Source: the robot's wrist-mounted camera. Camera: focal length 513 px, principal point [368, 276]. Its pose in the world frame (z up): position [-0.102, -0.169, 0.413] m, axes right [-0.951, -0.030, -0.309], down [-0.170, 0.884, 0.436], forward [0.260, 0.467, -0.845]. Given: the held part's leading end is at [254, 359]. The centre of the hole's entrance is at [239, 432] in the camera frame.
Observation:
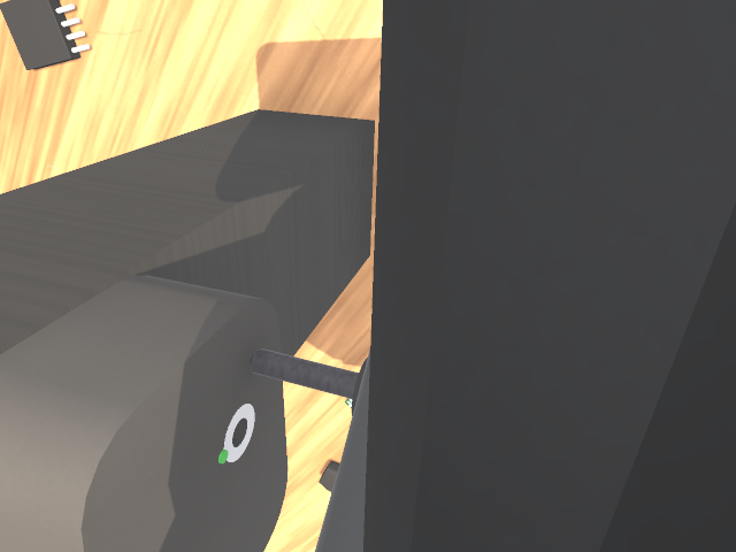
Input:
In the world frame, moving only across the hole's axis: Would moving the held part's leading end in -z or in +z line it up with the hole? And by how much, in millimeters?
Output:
+z, 5.7 mm

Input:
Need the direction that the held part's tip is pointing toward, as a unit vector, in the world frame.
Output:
[1.00, -0.02, 0.00]

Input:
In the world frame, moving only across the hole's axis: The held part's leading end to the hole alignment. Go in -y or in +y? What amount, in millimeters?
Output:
+y, 10.2 mm

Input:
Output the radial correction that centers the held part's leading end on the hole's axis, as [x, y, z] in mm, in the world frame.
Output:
[0.0, 10.2, 5.7]

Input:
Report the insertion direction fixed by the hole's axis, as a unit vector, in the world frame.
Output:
[1.00, 0.00, 0.00]
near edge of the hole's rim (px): [233, 431]
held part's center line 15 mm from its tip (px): [343, 382]
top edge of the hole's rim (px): [244, 417]
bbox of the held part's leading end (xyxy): [249, 351, 258, 368]
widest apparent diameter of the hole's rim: 31 px
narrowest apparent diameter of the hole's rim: 12 px
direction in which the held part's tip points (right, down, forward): [-0.95, -0.19, 0.25]
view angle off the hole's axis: 66°
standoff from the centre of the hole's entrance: 0.2 mm
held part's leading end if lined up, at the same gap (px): [240, 432]
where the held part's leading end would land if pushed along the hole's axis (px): [253, 359]
